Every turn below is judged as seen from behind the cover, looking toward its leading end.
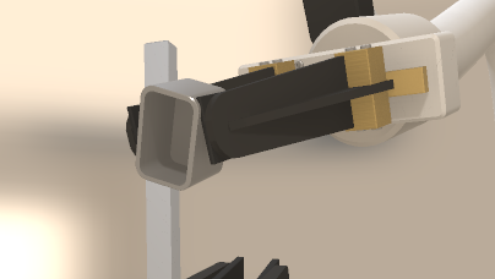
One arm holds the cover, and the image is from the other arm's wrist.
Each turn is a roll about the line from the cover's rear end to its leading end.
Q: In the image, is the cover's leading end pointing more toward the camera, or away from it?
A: toward
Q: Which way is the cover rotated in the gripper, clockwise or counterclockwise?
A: counterclockwise
